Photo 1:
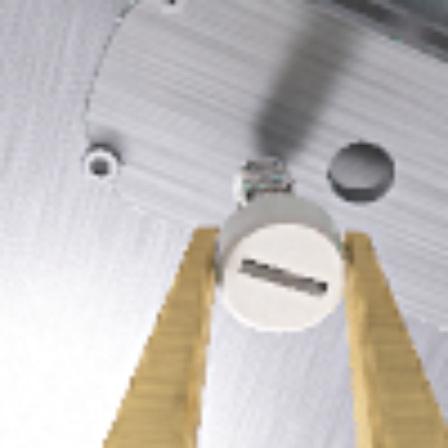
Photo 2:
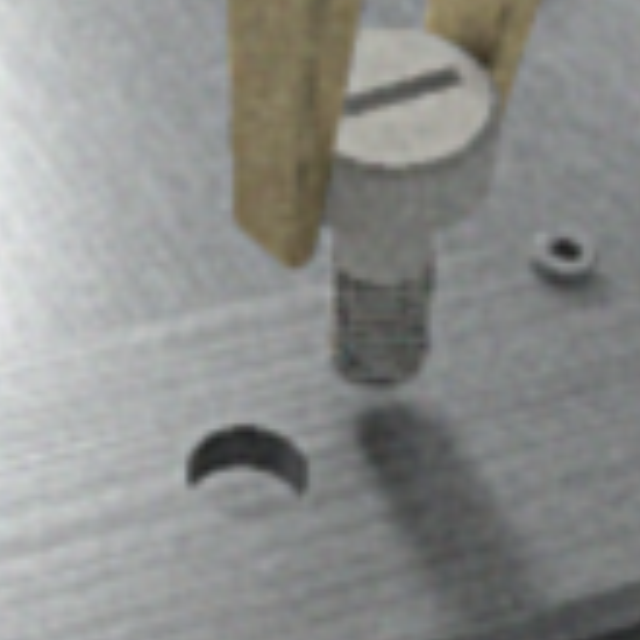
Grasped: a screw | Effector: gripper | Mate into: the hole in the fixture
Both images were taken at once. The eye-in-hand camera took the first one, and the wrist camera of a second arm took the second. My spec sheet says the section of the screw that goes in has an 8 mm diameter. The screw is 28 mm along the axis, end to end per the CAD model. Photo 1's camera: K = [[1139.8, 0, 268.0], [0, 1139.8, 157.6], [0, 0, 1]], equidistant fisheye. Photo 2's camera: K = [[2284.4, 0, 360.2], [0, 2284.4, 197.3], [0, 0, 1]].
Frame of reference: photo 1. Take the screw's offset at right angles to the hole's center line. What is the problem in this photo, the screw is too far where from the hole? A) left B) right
A
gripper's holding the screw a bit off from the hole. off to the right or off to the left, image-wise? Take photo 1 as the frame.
to the left
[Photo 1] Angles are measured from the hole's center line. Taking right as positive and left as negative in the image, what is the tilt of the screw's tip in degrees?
-6°
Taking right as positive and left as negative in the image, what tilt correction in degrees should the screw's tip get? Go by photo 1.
6°
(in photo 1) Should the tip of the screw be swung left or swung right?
It should be swung right.
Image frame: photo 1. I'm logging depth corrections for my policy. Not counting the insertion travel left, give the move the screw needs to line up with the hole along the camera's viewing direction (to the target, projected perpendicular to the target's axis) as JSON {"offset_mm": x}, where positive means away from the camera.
{"offset_mm": 1.0}
